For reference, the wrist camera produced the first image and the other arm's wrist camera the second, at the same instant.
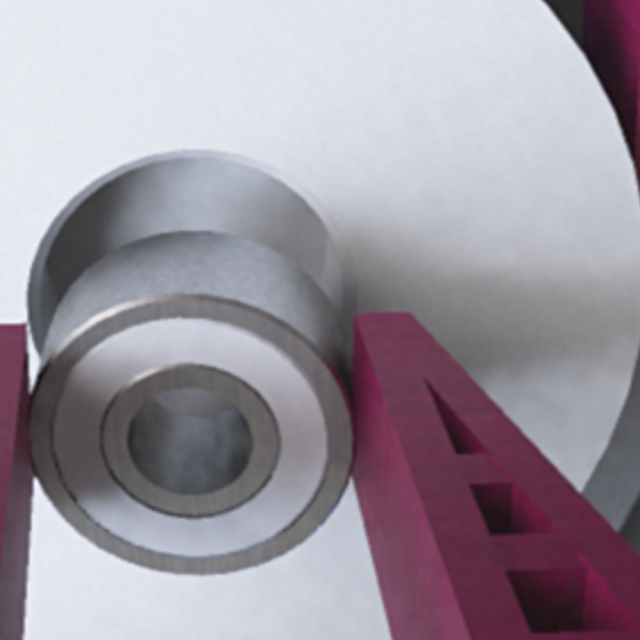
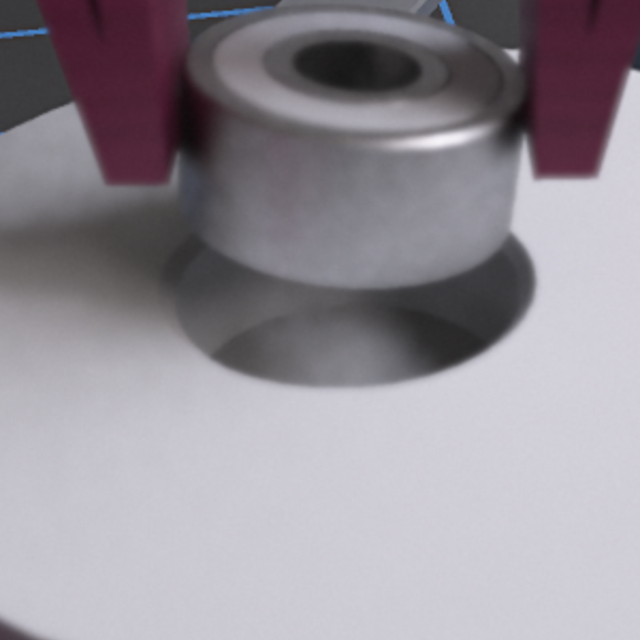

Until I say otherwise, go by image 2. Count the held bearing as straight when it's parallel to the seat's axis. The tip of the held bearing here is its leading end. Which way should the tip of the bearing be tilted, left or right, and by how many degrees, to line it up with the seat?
Right, 6 degrees
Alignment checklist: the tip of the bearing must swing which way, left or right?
right
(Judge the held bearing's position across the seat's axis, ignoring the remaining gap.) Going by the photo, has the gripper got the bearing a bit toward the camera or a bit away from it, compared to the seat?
A bit away from the camera, 3.2 mm.
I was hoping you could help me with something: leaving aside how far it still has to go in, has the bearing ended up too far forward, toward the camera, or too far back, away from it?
back
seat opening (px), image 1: [193, 303]
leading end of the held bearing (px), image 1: [197, 368]
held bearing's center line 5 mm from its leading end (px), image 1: [193, 405]
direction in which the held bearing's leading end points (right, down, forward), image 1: [0.07, -0.36, 0.93]
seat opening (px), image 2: [347, 275]
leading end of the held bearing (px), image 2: [345, 198]
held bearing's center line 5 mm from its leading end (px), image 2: [351, 130]
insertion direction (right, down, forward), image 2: [0.03, 0.91, 0.42]
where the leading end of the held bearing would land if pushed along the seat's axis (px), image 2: [347, 249]
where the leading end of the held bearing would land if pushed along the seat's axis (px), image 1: [194, 341]
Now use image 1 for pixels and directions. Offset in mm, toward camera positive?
-3.2 mm
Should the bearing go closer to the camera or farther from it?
Closer
